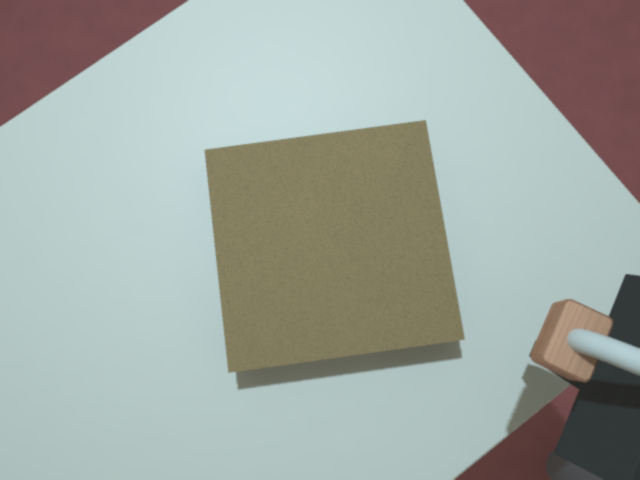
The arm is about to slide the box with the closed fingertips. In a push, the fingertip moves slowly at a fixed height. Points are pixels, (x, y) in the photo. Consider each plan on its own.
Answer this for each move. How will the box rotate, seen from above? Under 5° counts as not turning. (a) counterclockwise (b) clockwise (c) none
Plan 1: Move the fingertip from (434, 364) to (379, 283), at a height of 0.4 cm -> a
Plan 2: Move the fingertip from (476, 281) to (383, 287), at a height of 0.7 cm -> b
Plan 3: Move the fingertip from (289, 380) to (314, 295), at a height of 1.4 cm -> c
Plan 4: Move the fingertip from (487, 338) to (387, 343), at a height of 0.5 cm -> b
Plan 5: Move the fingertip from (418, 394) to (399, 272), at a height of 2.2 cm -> a
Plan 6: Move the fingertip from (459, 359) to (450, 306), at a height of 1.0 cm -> a
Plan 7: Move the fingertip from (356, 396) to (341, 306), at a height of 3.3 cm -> c
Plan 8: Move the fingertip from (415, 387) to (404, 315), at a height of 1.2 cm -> a
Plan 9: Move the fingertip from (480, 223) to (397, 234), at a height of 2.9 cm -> c
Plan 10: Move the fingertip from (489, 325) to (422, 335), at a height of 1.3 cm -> b
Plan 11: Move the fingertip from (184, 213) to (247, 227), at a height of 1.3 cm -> c
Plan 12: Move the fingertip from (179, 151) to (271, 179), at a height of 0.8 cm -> b
